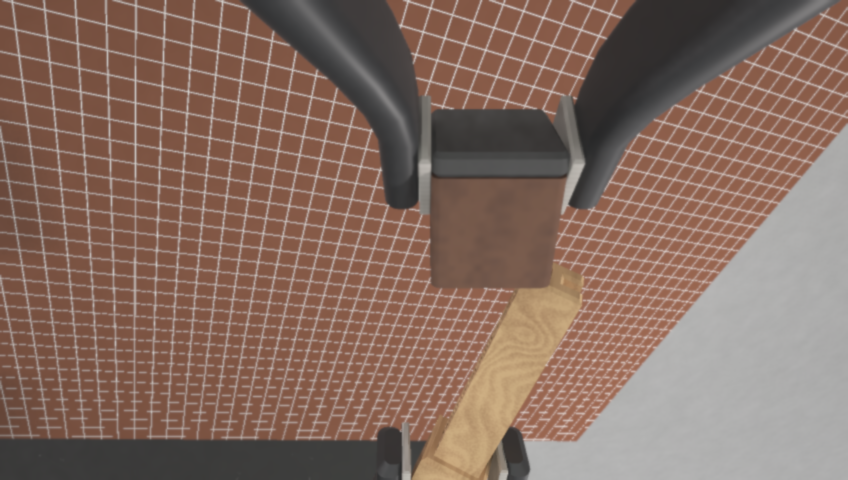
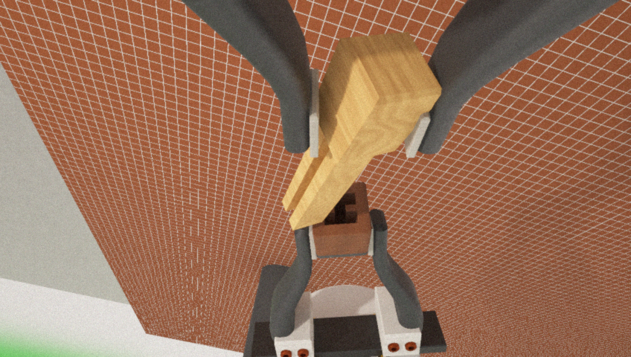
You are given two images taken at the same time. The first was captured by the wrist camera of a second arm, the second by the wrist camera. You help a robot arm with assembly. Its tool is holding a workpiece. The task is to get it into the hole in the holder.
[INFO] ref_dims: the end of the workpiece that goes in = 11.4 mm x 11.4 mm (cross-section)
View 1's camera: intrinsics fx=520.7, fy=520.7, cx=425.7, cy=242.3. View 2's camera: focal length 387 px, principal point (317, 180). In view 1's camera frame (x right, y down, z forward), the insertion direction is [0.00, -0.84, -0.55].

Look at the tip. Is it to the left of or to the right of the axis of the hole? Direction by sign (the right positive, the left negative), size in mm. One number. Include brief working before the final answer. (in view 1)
Tip at (556, 275), hole at (485, 255)
Gap along the axis ≈ 3.4 mm
Pushed straight in, it lands at (559, 261)
Its miss has a component of 74.4 px to the right
Scale that way ≈ 5.29 px/mm
Offset = 74.4 / 5.29 = 14.1 mm
=> 14.1
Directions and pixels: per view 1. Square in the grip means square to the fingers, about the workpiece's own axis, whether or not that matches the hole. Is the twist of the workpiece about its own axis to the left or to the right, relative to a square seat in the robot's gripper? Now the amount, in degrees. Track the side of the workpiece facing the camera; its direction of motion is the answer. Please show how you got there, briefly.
Across its tip, its midline runs from (533, 265) to (580, 286)
Square in the fingers, that would run from (533, 269) to (579, 281)
So it's rolled about 22° to the left
=> 22° left
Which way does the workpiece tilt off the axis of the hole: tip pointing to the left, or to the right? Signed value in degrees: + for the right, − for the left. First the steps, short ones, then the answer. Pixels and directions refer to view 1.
Tip at (556, 275)
50 mm back along its center line: (466, 440)
If it were straight, that would be at (529, 438)
The difference has a component of 62.0 px to the left
At about 4.19 px/mm, that's 62.0 / 4.19 = 14.8 mm
Its back end leans asin(14.8 / 50) = 17° that way, so its tip points to the right
=> 17
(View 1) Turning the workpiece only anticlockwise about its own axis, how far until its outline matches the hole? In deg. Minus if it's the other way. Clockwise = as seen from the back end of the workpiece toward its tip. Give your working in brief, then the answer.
Across its tip, its midline runs from (533, 265) to (580, 286)
Matched to the hole, that would run from (533, 269) to (580, 282)
So it's rolled about 19° anticlockwise
=> -19
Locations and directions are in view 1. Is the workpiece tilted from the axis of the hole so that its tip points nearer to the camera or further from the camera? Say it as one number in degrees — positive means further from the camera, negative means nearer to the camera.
7
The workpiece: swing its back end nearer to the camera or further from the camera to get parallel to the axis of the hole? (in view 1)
further
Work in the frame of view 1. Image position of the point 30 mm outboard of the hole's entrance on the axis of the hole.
(476, 365)
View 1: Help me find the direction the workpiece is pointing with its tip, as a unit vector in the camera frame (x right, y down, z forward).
[0.31, -0.82, -0.48]
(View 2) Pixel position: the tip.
(301, 212)
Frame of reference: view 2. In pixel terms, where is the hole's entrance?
(340, 208)
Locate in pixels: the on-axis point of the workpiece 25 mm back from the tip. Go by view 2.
(320, 182)
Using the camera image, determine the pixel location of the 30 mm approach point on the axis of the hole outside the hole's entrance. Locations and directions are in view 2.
(339, 166)
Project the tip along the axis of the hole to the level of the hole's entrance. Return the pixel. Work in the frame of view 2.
(302, 216)
